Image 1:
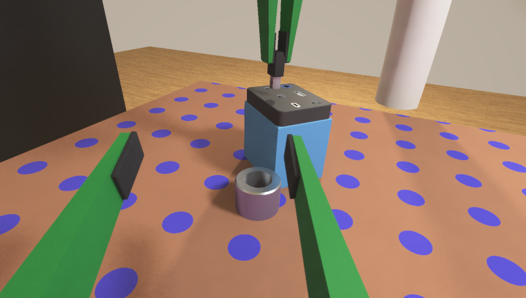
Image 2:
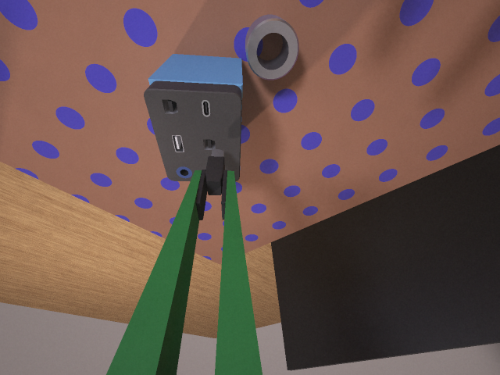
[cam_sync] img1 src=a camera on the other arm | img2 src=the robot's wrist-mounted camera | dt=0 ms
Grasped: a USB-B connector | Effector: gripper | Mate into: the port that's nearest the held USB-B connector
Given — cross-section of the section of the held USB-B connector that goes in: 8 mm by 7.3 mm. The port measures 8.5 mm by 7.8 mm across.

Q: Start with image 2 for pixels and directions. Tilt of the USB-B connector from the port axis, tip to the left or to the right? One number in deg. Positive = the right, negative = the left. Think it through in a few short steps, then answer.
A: Tip at (218, 153)
30 mm back along its center line: (214, 185)
If it were straight, that would be at (214, 185)
The difference has a component of 0.0 px to the right
At about 1.81 px/mm, that's 0.0 / 1.81 = 0.0 mm
Its tail end leans asin(0.0 / 30) = 0° that way
Answer: 0
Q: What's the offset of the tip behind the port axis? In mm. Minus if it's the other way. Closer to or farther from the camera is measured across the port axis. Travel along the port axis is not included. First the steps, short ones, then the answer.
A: Image 2: tip at (218, 153), port at (209, 144)
Image 1: tip at (274, 88), port at (281, 95)
Let g be the gap along the axis, d the offset away from image 2's camera, and s the offset to the right in image 2
s ≈ 6.7 mm
In image 2 it looks 4.7 mm out along the axis: 0.56 g + 0.83 d - 0.03 s = 4.7
In image 1 it looks 6.6 mm out along the axis: 0.95 g + 0.29 d - 0.11 s = 6.6
Solving: g = 7.5 mm, d = 0.9 mm
Answer: +0.9
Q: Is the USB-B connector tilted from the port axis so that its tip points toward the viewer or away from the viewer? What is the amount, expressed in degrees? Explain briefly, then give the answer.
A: Tip at (218, 153)
30 mm back along its center line: (214, 185)
If it were straight, that would be at (214, 185)
The difference has a component of 0.0 px toward the viewer
At about 1.27 px/mm, that's 0.0 / 1.27 = 0.0 mm
Its tail end leans asin(0.0 / 30) = 0° that way
Answer: 0°
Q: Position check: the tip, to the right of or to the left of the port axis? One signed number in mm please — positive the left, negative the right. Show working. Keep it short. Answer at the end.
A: Tip at (218, 153), port at (209, 144)
Gap along the axis ≈ 7.4 mm
Pushed straight in, it lands at (219, 147)
Its miss has a component of 9.9 px to the right
Scale that way ≈ 1.49 px/mm
Offset = 9.9 / 1.49 = 6.6 mm
Answer: -6.6
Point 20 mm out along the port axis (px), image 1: (282, 74)
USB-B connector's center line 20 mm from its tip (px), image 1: (275, 66)
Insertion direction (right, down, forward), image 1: [-0.05, 0.87, 0.49]
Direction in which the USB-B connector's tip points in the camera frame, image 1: [-0.04, 0.87, 0.49]
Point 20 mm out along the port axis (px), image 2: (206, 162)
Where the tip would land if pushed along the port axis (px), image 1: (273, 95)
